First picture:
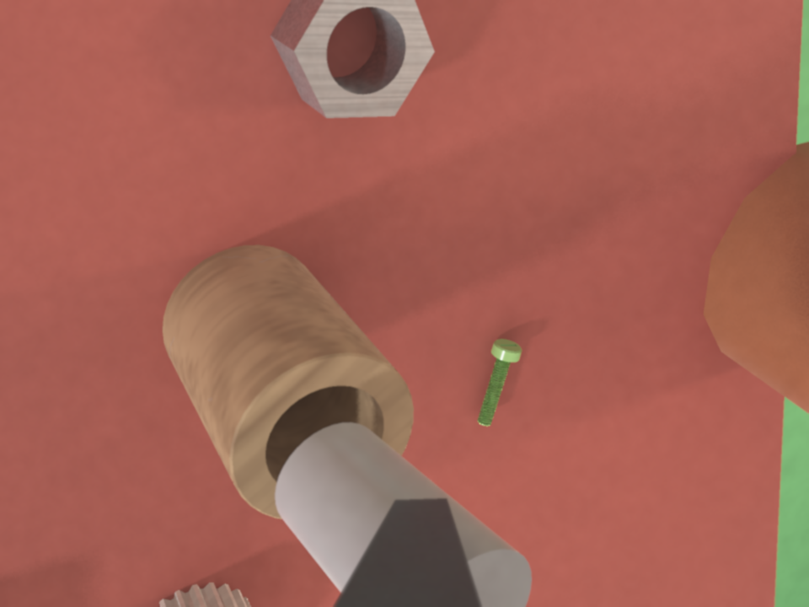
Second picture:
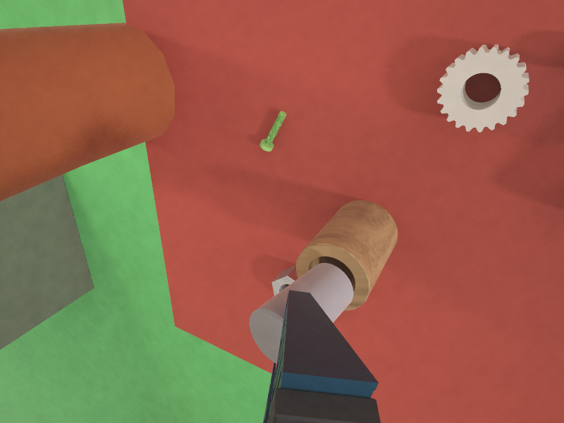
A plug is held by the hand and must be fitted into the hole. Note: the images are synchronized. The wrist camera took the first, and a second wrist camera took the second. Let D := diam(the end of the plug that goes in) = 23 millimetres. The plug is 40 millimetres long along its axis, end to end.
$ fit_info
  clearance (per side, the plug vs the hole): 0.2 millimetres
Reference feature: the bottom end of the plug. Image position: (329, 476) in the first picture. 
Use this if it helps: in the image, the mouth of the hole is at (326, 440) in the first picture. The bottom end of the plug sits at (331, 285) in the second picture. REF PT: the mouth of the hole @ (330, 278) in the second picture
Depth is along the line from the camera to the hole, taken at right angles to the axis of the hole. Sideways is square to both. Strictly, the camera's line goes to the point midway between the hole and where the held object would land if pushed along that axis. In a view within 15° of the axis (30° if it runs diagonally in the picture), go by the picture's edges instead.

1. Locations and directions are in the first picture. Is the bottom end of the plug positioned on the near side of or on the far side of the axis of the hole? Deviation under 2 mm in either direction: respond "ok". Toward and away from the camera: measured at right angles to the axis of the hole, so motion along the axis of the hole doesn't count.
ok

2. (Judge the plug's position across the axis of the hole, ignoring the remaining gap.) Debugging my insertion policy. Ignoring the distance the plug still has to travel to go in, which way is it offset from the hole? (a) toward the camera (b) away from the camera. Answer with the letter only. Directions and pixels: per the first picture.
b

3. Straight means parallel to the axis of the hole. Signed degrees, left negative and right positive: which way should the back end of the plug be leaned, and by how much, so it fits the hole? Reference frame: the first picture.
-8°

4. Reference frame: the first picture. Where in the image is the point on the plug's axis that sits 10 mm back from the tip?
(360, 507)

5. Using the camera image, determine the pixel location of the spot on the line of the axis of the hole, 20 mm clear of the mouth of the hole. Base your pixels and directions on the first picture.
(371, 507)

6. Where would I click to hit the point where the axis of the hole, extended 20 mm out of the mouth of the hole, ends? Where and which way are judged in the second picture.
(312, 304)

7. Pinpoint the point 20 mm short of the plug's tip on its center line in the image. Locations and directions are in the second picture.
(305, 309)

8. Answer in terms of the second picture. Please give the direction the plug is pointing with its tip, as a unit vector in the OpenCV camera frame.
[0.61, -0.34, 0.71]

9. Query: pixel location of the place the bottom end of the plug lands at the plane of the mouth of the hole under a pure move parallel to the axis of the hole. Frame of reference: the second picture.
(336, 277)

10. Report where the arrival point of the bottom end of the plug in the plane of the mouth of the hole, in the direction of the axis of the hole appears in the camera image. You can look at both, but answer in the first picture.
(315, 455)
